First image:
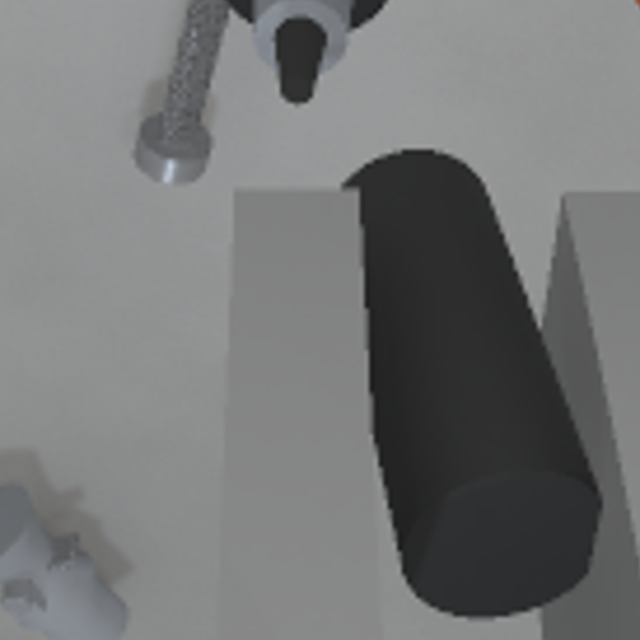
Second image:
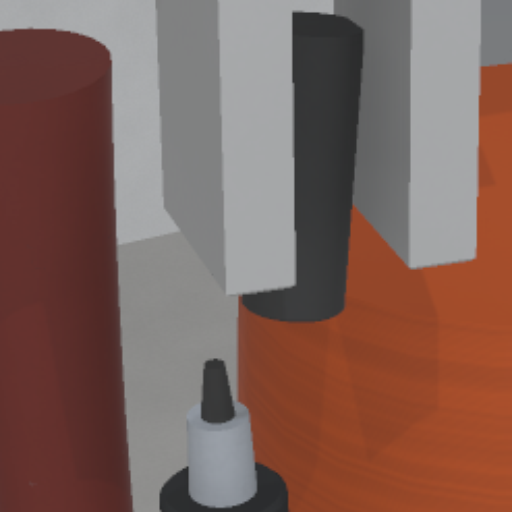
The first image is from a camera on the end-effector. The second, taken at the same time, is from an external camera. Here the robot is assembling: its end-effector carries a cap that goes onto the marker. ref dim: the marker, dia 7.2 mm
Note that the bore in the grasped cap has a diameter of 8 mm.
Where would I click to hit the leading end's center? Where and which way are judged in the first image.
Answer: [408, 217]
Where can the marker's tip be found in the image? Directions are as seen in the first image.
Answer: [296, 90]
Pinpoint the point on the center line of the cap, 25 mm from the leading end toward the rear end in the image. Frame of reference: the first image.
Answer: [491, 496]
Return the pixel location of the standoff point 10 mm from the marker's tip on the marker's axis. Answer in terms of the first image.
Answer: [289, 190]
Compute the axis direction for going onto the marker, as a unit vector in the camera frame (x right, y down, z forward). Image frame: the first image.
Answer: [0.05, -0.63, 0.78]
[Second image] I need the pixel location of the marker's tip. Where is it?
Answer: [214, 364]
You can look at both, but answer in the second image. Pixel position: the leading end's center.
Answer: [292, 305]
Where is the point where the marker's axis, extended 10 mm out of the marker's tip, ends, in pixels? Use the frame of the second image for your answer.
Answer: [208, 277]
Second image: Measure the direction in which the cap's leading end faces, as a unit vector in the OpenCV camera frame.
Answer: [-0.06, 0.94, 0.35]
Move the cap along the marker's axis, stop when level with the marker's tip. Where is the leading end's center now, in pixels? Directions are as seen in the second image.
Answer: [295, 368]
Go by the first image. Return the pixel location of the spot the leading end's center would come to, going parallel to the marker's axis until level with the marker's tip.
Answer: [407, 145]
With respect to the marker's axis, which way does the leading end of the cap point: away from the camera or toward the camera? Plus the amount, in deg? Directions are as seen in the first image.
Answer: away, 6°
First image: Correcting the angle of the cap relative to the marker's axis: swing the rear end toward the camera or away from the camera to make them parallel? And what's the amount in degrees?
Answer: away, 6°
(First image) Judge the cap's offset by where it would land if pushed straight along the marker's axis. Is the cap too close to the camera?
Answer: No.
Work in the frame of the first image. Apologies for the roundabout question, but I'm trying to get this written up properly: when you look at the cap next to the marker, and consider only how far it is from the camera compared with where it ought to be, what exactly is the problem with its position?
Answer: It's too far from the camera
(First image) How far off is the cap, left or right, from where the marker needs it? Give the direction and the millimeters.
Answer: 7 mm right
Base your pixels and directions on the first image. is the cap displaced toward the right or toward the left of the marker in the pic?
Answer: toward the right
